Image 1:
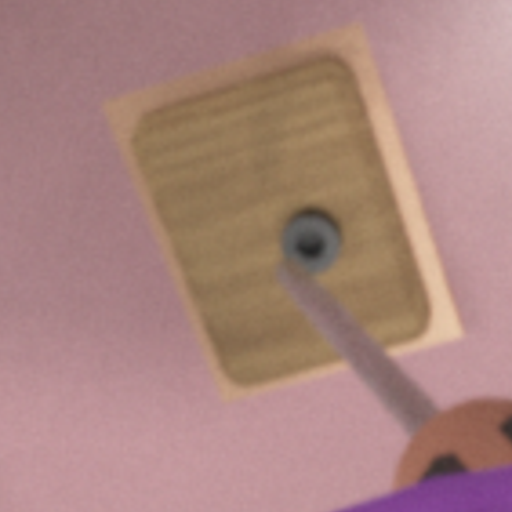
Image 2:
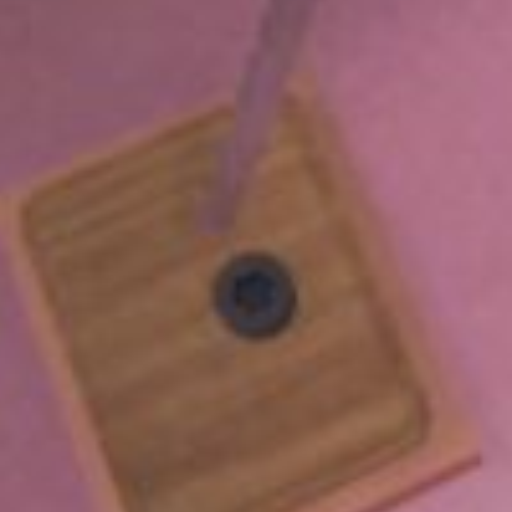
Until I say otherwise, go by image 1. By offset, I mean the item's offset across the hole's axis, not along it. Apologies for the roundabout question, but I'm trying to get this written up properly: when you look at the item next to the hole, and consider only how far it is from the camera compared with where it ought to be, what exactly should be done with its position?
Move it farther from the camera
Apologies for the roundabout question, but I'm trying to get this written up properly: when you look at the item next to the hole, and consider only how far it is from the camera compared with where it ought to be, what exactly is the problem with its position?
It's too close to the camera
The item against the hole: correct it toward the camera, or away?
away
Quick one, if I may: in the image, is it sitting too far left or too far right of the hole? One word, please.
left
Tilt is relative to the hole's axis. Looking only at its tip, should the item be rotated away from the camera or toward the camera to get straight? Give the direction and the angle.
Toward the camera, 12.2°
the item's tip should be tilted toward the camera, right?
yes
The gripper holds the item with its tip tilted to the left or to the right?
The tip is tilted to the left.
